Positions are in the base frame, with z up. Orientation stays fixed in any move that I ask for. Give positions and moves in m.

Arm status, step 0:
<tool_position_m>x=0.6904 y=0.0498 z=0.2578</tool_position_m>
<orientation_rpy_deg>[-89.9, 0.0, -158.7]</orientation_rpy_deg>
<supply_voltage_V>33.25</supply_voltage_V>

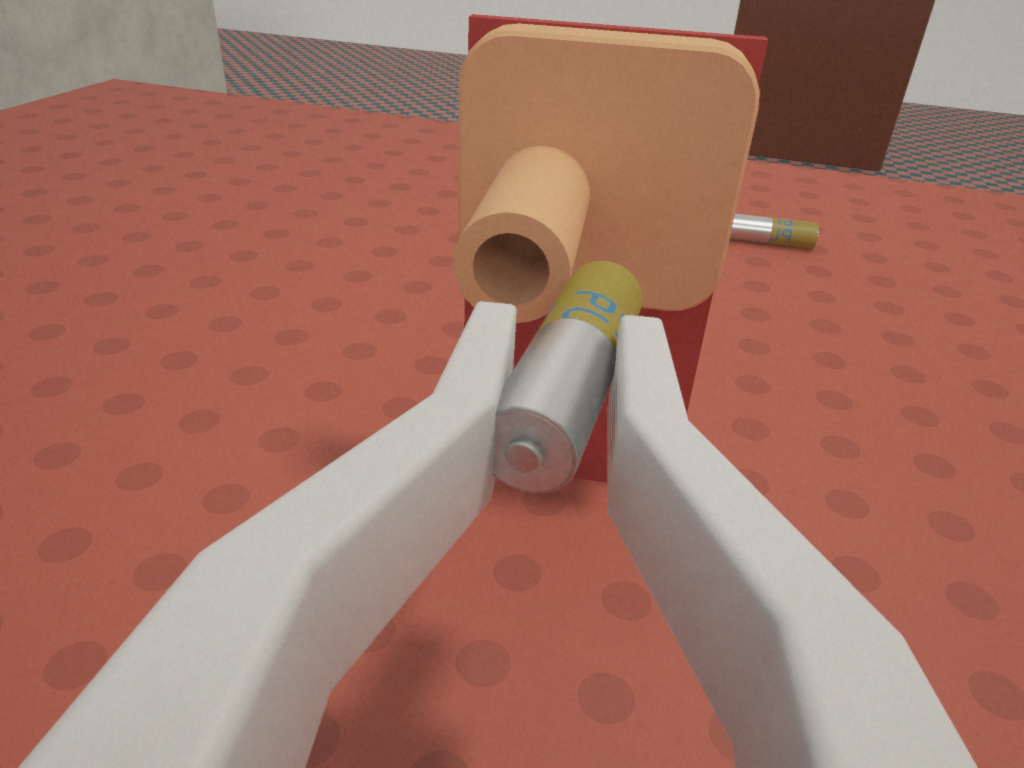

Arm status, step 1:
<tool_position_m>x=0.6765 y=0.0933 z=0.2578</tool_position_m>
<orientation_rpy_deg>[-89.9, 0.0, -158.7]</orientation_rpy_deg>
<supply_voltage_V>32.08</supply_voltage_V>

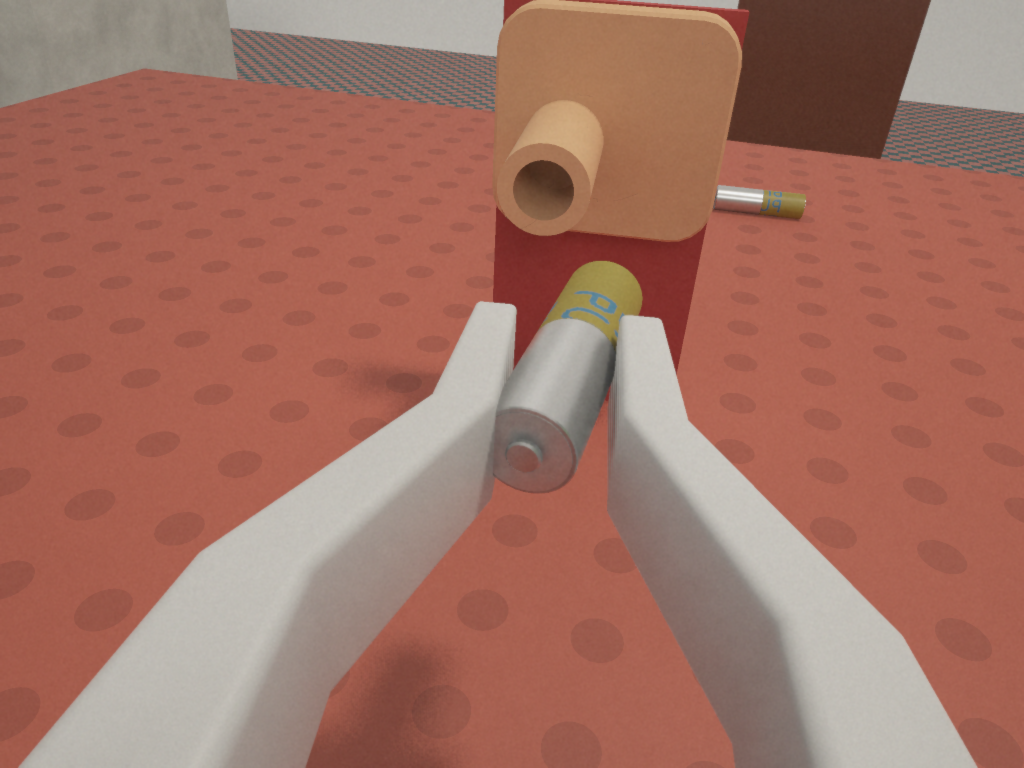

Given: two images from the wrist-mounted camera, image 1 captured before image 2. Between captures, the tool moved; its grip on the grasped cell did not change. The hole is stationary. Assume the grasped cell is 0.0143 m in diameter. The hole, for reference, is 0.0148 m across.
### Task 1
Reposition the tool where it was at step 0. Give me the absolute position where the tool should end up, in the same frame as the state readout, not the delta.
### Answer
x=0.6904 y=0.0498 z=0.2578
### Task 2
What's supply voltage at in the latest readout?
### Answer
32.08 V
